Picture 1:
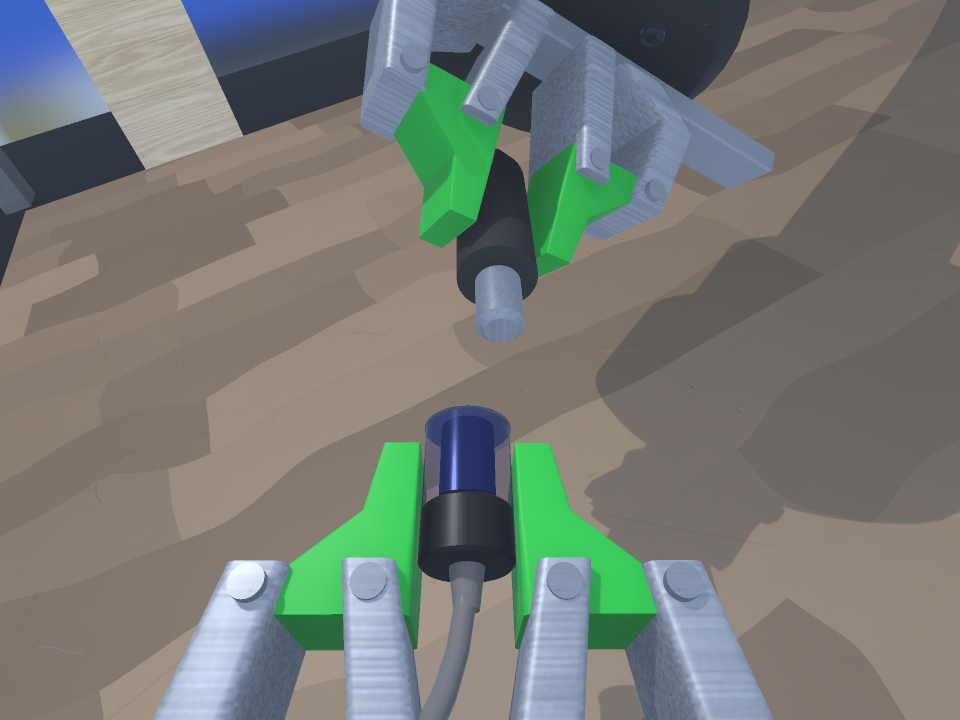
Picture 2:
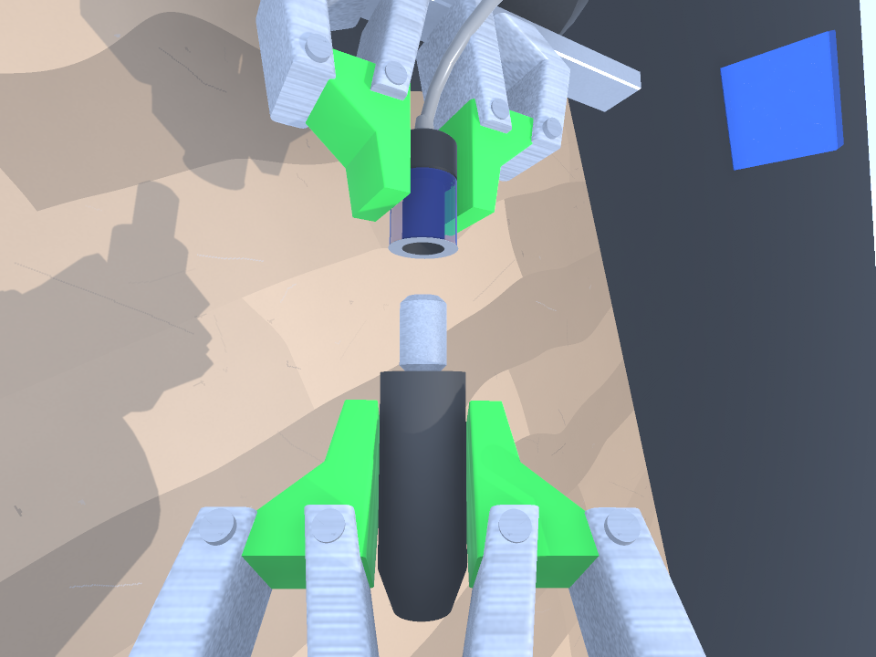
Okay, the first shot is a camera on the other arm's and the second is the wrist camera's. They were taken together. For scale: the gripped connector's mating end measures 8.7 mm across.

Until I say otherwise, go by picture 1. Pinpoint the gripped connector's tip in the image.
(501, 330)

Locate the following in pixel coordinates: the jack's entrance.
(467, 430)

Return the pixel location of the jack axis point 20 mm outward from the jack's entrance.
(468, 344)

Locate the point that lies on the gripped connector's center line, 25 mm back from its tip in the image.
(494, 243)

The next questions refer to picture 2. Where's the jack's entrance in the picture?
(423, 248)

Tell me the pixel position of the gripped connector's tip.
(423, 297)

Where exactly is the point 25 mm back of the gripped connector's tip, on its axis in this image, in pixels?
(422, 433)

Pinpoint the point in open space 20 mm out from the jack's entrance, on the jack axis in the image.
(422, 341)

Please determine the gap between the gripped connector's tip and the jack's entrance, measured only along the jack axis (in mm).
13

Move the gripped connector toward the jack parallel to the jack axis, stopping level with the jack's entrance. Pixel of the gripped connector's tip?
(423, 228)

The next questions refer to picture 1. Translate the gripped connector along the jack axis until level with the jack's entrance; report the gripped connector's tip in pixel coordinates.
(503, 391)

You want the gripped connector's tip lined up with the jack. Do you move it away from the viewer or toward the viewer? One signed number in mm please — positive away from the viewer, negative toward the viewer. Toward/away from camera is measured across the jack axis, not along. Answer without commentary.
11

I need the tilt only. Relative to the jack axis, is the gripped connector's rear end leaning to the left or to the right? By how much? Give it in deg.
1° left

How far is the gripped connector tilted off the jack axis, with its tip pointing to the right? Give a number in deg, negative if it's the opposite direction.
1

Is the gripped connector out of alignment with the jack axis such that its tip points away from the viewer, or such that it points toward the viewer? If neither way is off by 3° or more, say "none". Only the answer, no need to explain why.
none

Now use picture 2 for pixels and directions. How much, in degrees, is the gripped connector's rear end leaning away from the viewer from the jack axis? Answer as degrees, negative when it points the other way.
2
